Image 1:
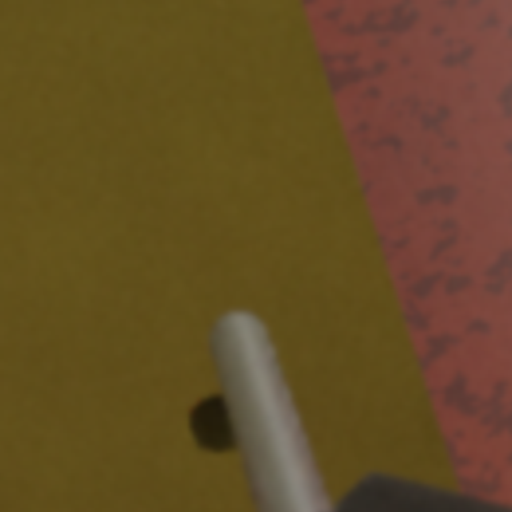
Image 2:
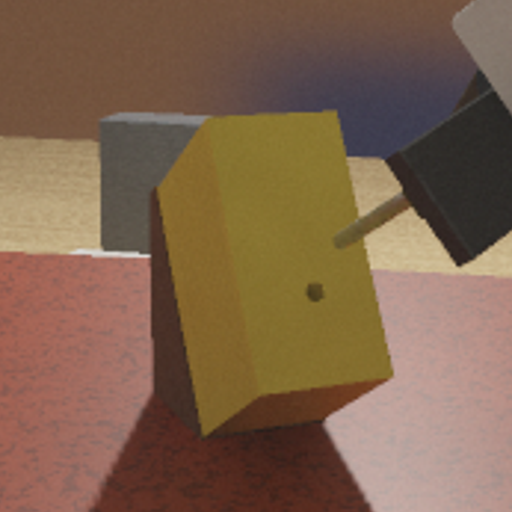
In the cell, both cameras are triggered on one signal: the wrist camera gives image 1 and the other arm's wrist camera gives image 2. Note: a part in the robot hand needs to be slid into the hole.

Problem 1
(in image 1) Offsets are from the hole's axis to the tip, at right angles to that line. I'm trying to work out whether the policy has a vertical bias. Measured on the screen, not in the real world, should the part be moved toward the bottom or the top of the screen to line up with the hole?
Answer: Bottom
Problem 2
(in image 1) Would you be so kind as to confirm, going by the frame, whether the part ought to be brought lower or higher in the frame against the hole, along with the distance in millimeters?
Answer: Lower, 10 mm
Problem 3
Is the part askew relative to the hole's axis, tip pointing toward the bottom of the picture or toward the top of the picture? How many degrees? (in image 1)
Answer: Up, 3°
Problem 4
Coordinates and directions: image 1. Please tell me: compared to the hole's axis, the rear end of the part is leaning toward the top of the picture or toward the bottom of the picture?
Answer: Down
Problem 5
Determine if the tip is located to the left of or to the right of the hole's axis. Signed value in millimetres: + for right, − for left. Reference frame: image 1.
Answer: 1
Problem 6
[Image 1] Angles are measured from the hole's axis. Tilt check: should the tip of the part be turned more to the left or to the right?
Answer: right
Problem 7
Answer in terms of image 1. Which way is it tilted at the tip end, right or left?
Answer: left
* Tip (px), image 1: (237, 338)
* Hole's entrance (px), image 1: (218, 424)
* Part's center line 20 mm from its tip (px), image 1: (265, 424)
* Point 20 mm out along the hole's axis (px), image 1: (226, 500)
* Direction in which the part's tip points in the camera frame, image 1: [0.00, -0.38, 0.93]
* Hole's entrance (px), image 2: (315, 292)
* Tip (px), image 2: (340, 241)
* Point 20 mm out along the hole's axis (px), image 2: (344, 267)
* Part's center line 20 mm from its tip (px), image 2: (374, 219)
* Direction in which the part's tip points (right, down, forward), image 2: [-0.51, 0.20, 0.84]
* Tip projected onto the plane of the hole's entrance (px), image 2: (323, 256)
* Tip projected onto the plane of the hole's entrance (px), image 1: (232, 303)
